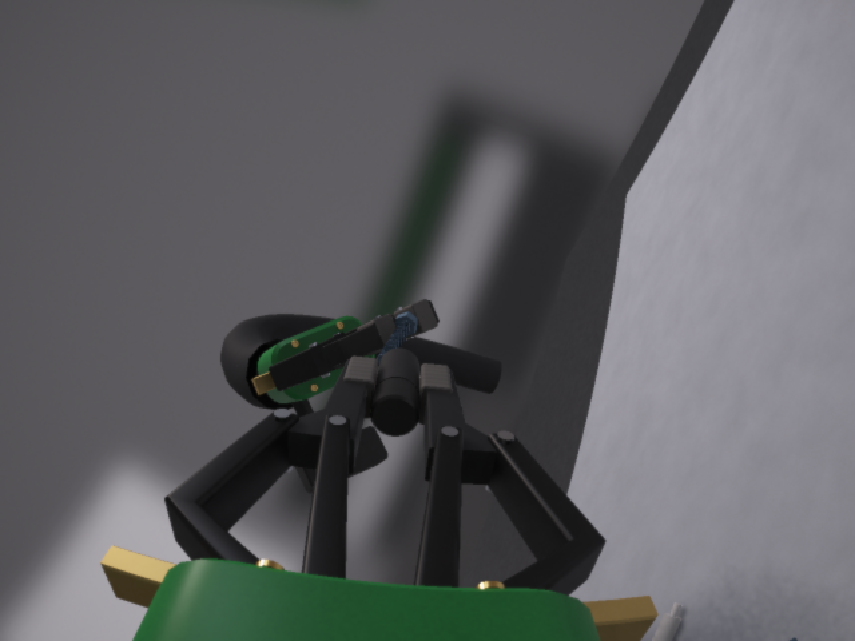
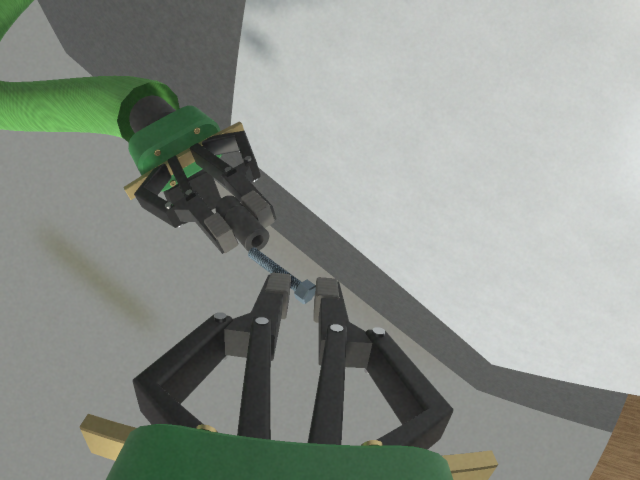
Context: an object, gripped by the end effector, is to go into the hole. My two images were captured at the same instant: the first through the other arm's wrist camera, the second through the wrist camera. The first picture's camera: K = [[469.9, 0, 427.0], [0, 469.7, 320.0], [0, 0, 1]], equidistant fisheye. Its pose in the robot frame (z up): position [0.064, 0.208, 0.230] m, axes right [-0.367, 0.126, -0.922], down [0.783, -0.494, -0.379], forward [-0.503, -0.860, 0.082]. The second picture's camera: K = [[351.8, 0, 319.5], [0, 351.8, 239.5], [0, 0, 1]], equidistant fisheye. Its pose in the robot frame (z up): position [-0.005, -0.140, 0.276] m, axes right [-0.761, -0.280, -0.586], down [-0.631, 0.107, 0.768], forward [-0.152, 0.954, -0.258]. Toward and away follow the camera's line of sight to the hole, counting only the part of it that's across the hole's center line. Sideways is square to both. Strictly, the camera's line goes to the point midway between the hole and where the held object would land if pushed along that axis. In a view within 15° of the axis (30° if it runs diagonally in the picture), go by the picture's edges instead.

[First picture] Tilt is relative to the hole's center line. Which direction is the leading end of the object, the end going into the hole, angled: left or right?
left

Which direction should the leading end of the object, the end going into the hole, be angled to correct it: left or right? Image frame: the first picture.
right

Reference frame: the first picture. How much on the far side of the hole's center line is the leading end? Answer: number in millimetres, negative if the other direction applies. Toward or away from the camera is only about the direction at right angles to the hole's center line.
1

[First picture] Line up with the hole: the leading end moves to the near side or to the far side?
Near side

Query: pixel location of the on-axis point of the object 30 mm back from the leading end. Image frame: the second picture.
[294, 283]

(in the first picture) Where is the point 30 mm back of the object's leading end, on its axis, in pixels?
[402, 330]

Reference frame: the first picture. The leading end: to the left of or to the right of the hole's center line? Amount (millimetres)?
Left, 6 mm

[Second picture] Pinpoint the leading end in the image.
[251, 252]

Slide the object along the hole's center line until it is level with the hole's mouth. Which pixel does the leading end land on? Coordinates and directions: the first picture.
[382, 366]

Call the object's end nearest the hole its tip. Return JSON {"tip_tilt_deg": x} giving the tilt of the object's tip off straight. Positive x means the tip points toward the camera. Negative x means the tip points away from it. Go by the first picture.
{"tip_tilt_deg": -6}

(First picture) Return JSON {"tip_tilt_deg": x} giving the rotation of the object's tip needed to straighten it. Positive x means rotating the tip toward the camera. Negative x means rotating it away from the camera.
{"tip_tilt_deg": 6}

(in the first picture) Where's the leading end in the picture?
[383, 360]

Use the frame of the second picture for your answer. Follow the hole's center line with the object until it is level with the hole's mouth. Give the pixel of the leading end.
[247, 246]

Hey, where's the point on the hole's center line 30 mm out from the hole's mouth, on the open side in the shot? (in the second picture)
[289, 275]

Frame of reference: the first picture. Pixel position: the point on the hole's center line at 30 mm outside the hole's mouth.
[402, 337]

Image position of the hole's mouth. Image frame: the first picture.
[399, 365]

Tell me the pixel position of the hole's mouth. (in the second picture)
[257, 241]
